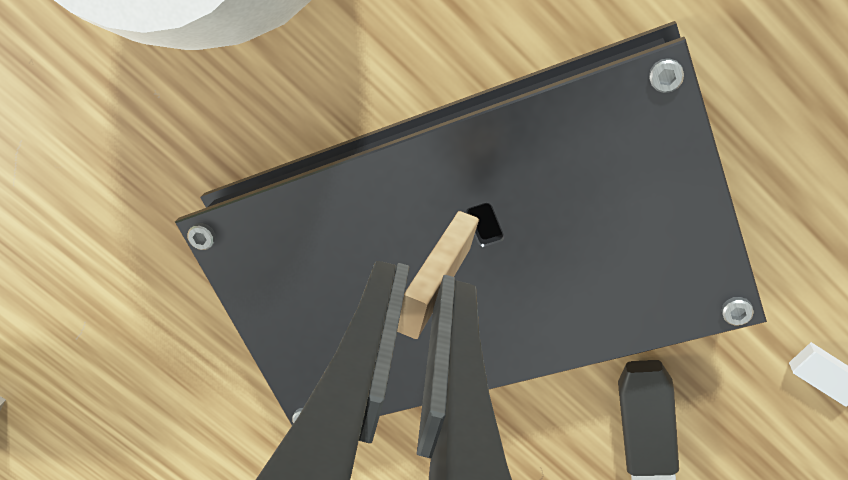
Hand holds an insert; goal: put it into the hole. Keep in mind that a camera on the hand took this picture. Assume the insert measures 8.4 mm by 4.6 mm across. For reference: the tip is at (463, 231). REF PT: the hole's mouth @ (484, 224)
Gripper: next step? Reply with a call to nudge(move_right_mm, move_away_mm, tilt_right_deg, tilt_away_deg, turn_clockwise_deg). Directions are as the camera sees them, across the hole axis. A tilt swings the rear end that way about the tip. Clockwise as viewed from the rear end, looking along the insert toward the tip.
nudge(4.2, 5.9, 9, -6, -37)
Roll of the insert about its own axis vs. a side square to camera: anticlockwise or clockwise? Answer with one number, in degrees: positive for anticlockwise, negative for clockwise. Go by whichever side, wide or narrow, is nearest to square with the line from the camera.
13
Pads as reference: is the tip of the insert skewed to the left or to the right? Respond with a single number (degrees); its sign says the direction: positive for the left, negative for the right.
-14
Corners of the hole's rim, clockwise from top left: (465, 210), (489, 202), (504, 239), (480, 246)
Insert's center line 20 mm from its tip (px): (432, 281)
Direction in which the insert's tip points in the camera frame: [0.33, -0.48, 0.81]
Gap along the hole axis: 17.6 mm
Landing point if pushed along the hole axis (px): (472, 197)
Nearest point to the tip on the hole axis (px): (477, 260)
